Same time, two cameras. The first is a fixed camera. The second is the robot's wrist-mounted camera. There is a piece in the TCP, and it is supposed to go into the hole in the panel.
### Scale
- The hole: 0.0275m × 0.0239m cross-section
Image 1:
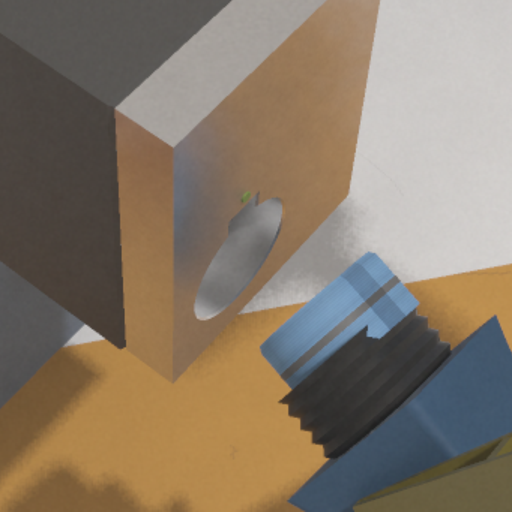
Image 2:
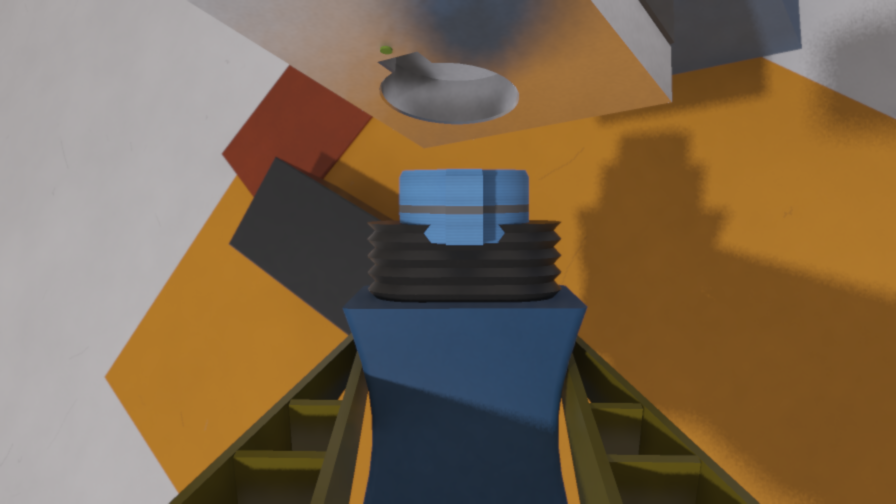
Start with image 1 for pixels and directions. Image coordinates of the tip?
(307, 305)

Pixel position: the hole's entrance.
(240, 259)

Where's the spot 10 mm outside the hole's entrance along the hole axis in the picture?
(288, 291)

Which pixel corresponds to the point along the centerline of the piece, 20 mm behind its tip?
(387, 396)

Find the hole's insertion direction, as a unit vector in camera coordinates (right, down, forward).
[-0.78, -0.52, 0.34]

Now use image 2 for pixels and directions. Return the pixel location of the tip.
(464, 170)

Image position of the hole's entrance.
(449, 96)

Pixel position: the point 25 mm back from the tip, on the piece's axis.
(464, 313)

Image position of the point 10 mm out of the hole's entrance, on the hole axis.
(445, 149)

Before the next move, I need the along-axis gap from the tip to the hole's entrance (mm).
13

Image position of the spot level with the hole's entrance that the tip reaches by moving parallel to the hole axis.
(467, 101)

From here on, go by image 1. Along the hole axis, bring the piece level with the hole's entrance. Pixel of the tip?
(246, 262)

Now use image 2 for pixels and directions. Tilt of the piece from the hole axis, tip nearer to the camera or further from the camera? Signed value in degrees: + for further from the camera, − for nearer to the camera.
-19

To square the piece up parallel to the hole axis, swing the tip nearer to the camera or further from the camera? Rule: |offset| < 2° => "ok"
Further

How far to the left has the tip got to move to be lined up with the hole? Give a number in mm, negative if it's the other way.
3

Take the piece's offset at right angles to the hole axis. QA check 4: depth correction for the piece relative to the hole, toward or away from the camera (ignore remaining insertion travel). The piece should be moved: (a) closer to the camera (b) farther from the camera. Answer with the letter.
a

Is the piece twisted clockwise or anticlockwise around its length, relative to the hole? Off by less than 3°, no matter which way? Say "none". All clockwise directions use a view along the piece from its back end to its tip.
Clockwise
